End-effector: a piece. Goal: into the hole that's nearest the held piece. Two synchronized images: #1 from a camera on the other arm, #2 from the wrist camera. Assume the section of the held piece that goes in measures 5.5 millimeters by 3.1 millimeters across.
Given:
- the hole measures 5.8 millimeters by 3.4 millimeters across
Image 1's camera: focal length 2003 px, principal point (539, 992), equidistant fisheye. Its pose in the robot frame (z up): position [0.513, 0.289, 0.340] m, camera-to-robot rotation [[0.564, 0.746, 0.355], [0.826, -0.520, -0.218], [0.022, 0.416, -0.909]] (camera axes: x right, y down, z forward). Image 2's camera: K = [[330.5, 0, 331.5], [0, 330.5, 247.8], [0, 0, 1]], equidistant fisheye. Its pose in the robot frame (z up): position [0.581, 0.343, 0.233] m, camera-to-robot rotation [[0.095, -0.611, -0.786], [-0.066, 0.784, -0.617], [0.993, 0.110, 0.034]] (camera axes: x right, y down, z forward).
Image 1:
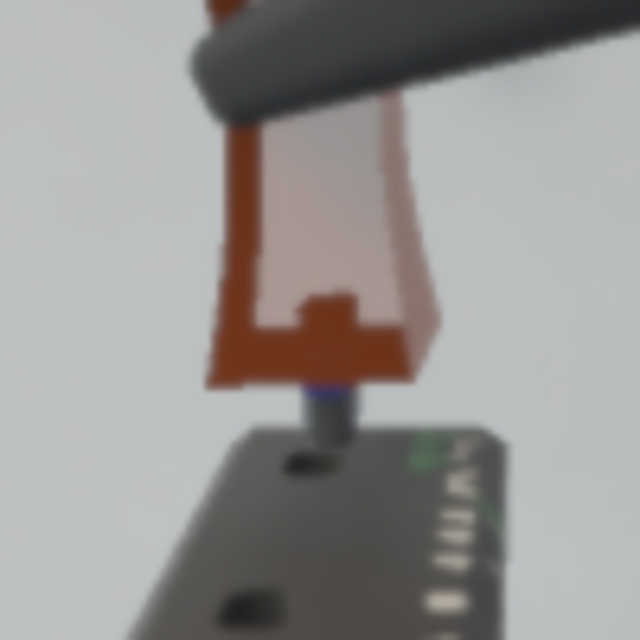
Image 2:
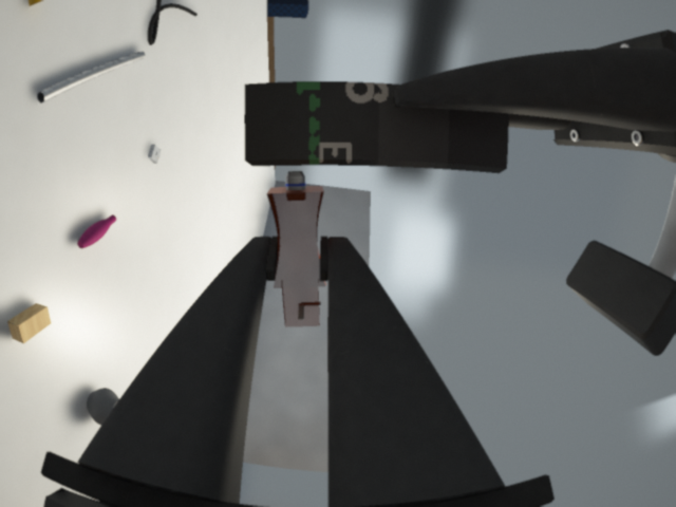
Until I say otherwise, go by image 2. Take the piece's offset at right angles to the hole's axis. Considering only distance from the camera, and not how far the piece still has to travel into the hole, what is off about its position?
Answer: It is too close to the camera
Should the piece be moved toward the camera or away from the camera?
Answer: away from the camera
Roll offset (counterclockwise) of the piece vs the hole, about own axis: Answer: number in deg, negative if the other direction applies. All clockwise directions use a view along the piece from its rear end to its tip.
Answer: -3
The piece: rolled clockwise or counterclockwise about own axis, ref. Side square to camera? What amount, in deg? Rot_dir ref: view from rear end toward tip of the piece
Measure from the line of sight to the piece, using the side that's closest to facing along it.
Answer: counterclockwise, 2°
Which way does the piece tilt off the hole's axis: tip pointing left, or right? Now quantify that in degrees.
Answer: left, 1°
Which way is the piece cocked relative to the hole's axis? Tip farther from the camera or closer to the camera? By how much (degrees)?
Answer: closer, 2°
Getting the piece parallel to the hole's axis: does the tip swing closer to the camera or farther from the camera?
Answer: farther
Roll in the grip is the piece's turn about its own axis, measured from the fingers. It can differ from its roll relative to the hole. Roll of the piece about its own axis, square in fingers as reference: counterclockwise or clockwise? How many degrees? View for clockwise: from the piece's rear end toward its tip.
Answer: clockwise, 4°
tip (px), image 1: (334, 439)
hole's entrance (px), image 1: (313, 463)
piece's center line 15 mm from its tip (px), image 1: (321, 186)
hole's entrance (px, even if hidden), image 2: (291, 164)
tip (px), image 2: (295, 170)
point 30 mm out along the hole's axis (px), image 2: (293, 265)
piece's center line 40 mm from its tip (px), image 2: (301, 300)
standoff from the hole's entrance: 1.8 mm
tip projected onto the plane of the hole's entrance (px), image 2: (295, 164)
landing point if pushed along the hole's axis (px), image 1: (335, 469)
